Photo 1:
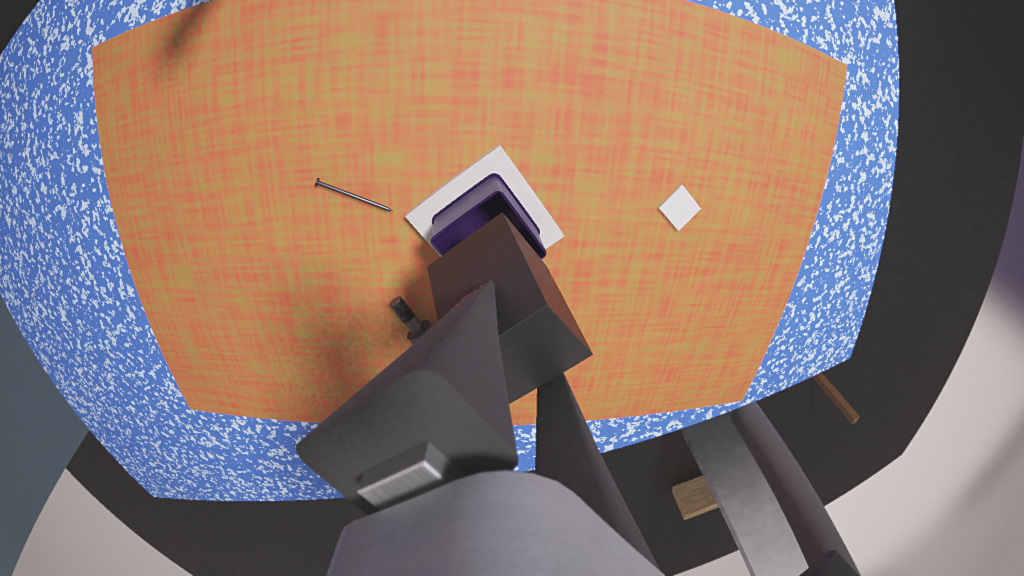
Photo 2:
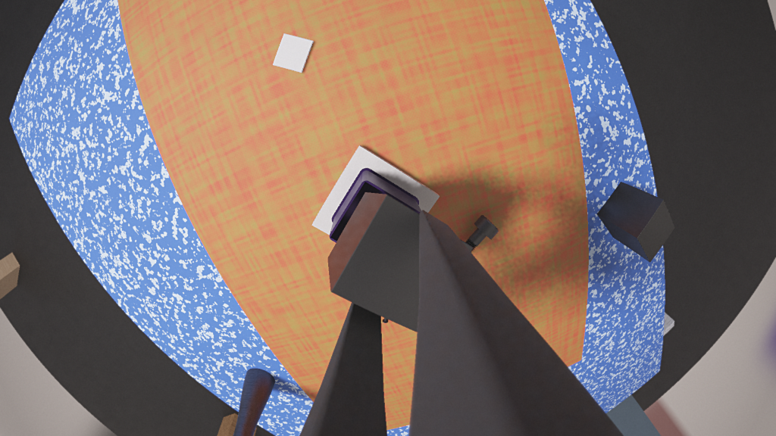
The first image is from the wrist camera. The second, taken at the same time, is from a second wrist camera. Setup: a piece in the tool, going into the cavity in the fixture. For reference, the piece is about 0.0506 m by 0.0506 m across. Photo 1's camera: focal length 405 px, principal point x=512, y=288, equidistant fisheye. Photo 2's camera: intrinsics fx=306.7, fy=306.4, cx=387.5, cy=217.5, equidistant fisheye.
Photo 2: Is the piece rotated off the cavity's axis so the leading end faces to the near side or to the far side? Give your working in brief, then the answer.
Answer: Leading end at x=378, y=243
50 mm back along its center line: x=395, y=260
If it were straight, that would be at x=381, y=283
The difference has a component of 19.4 px to the near side
At about 1.62 px/mm, that's 19.4 / 1.62 = 12.0 mm
Its tail end leans asin(12.0 / 50) = 14° that way, so its leading end points to the far side
Answer: Far side

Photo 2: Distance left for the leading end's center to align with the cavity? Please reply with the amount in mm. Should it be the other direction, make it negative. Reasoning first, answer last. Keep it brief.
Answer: Leading end at x=378, y=243, cavity at x=376, y=227
Gap along the axis ≈ 26.1 mm
Pushed straight in, it lands at x=377, y=228
Its miss has a component of 0.6 px right
Scale that way ≈ 1.32 px/mm
Offset = 0.6 / 1.32 = 0.5 mm
Answer: 0.5

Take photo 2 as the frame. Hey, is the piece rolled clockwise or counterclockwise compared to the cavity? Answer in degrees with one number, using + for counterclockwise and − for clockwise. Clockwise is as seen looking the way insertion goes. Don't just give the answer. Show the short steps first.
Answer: Across its leading end, its midline runs from x=359, y=275 to x=397, y=211
Matched to the cavity, that would run from x=359, y=275 to x=397, y=211
So it's rolled about 0°
Answer: 0

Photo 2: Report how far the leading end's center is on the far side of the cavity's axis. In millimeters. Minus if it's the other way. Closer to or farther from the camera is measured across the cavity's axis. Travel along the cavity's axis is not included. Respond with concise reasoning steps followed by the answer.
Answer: Photo 2: leading end at x=378, y=243, cavity at x=376, y=227
Photo 1: leading end at x=489, y=265, cavity at x=489, y=247
Let g be the gap along the axis, d the offset away from photo 2's camera, and s the offset to the right in photo 2
s ≈ 0.4 mm
In photo 2 it looks 11.1 mm out along the axis: 0.38 g + 0.93 d = 11.1
In photo 1 it looks 10.4 mm out along the axis: 0.41 g - 0.38 d + 0.83 s = 10.4
Solving: g = 25.8 mm, d = 1.4 mm
Answer: 1.4

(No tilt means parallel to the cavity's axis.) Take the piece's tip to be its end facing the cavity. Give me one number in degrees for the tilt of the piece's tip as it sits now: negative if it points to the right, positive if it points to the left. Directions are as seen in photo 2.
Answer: +9°

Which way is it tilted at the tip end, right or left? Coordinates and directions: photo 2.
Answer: left
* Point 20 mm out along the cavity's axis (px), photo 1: x=491, y=261
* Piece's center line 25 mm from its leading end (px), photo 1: x=500, y=295
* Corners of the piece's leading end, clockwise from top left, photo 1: x=427, y=266, x=502, y=211, x=546, y=265, x=479, y=310
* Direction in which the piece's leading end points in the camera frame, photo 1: [-0.27, -0.66, 0.70]
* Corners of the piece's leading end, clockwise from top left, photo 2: x=365, y=192, x=427, y=229, x=390, y=290, x=327, y=257
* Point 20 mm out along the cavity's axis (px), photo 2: x=377, y=238
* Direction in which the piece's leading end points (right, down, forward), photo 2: [-0.21, -0.10, 0.97]
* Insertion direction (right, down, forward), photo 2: [-0.07, -0.35, 0.93]
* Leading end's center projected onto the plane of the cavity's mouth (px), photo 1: x=487, y=247
